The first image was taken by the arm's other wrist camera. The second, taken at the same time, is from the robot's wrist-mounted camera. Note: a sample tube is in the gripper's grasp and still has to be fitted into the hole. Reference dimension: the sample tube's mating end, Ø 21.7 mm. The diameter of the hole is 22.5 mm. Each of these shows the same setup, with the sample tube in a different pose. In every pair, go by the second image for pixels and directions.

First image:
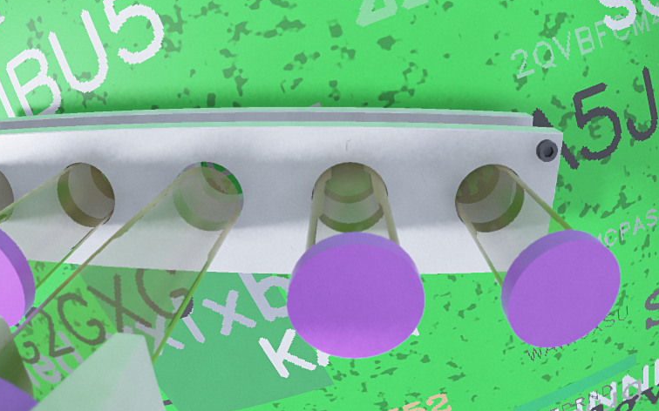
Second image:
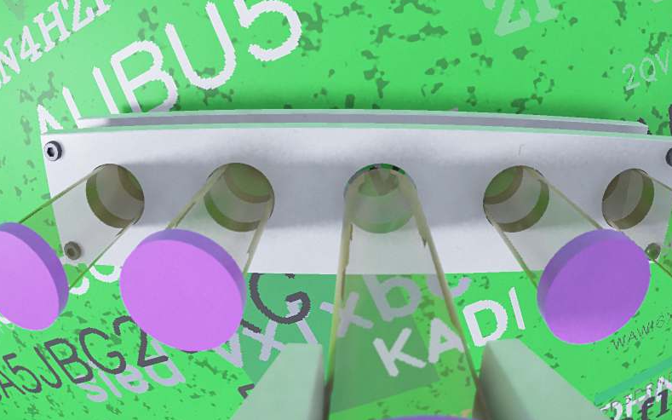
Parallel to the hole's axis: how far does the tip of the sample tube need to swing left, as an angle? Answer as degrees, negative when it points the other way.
1
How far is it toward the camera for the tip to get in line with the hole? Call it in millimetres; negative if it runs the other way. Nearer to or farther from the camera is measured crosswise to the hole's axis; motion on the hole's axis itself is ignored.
0.3
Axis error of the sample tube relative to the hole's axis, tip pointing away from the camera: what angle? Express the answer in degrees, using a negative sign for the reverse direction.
2
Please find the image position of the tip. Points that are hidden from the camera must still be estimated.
(381, 203)
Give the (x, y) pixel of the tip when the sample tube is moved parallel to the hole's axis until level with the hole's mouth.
(381, 200)
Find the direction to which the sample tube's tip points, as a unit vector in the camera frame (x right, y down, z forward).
[0.00, -0.31, 0.95]
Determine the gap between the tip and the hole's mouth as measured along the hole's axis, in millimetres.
2.3 mm

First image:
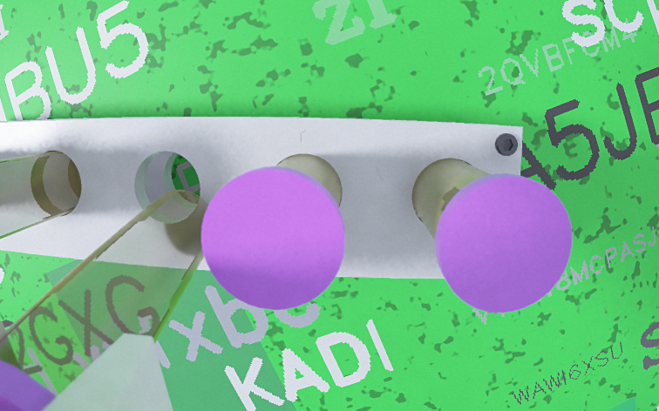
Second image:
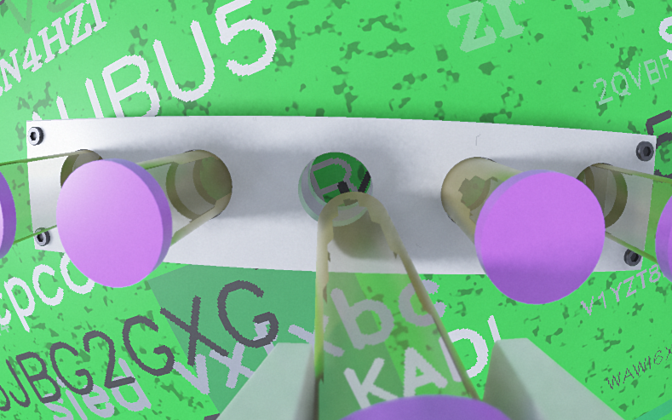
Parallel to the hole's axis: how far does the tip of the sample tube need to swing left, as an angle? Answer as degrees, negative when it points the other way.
-5
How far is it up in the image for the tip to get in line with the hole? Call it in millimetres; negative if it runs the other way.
10.7
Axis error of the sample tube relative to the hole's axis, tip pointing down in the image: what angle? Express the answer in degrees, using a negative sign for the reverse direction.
-4
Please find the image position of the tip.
(353, 226)
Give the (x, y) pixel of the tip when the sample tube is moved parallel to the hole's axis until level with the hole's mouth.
(353, 224)
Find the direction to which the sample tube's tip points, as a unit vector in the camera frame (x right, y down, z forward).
[-0.09, -0.22, 0.97]
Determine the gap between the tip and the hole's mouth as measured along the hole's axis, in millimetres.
2.0 mm

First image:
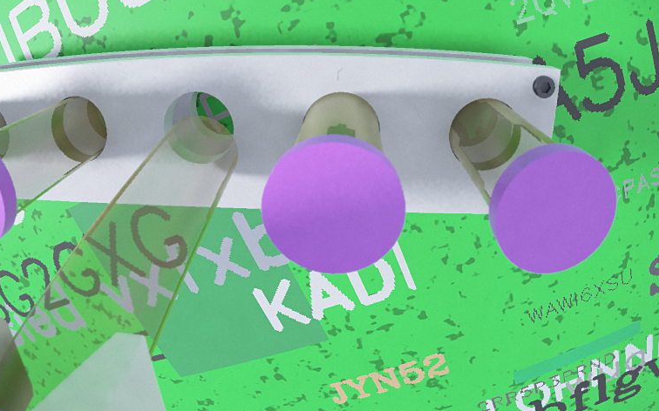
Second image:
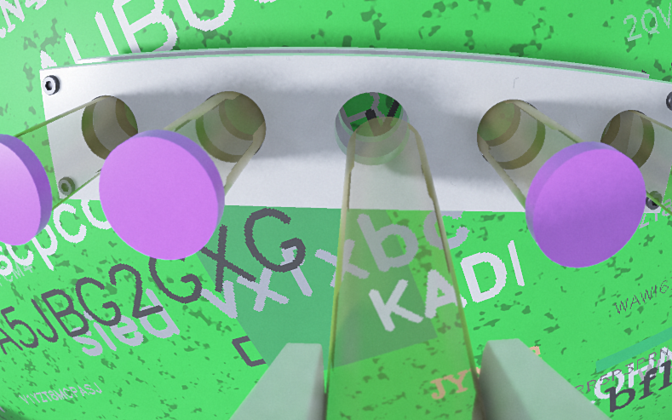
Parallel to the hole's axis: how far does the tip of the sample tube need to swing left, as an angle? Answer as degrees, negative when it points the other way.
2
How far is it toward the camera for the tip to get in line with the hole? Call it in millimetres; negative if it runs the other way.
4.5
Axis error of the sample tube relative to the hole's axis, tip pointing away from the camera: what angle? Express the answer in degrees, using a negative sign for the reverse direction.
-8
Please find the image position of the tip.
(385, 151)
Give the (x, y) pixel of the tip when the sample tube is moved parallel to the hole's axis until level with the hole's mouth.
(384, 142)
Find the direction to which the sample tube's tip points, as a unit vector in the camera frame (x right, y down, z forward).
[0.01, -0.50, 0.87]
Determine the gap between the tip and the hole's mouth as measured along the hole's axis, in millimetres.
8.4 mm

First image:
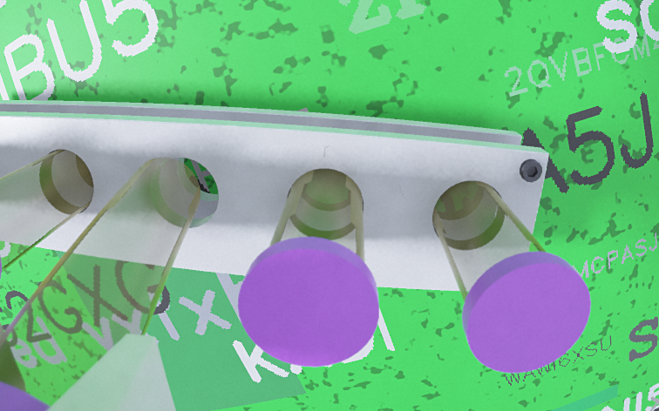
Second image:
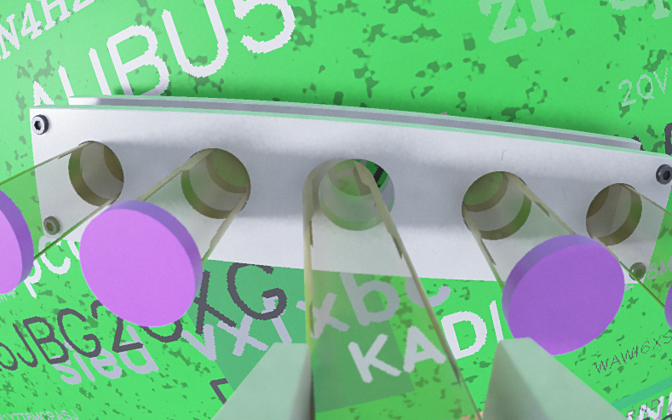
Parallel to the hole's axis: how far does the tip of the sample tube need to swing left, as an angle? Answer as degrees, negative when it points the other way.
-8
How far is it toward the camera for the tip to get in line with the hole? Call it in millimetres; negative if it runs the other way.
-0.9
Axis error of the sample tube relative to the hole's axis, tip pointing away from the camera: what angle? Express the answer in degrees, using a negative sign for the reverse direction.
-2
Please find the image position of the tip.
(339, 192)
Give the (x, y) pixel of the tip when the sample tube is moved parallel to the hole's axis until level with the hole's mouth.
(339, 191)
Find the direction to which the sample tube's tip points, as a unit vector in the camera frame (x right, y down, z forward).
[-0.13, -0.35, 0.93]
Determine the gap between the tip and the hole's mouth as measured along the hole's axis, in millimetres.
1.5 mm
